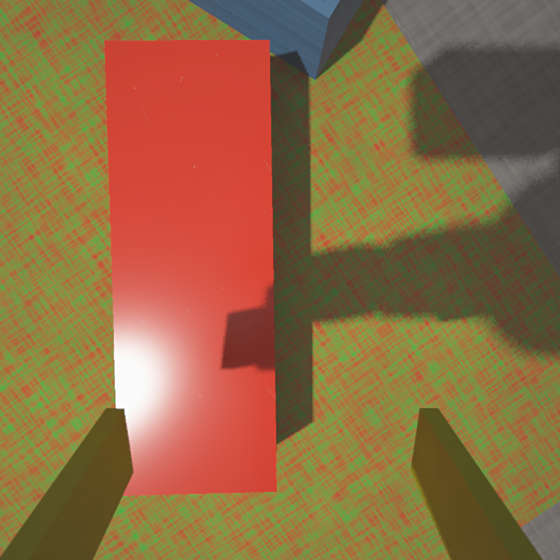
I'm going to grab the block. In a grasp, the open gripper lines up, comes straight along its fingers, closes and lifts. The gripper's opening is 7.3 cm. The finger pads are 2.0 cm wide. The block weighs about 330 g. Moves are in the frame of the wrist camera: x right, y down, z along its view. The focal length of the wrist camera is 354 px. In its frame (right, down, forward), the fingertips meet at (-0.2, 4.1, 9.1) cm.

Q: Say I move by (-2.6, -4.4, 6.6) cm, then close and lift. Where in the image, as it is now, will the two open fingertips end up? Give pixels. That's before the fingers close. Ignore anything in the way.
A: (134, 272) and (299, 273)

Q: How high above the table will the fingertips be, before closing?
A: 1.2 cm

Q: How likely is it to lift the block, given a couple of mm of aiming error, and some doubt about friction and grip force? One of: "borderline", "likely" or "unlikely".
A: borderline

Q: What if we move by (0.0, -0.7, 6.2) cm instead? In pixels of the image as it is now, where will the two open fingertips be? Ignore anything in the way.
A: (190, 357) and (359, 357)

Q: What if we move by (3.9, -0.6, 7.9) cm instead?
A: (280, 352) and (432, 353)

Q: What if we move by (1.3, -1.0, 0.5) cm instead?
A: (187, 394) and (454, 394)
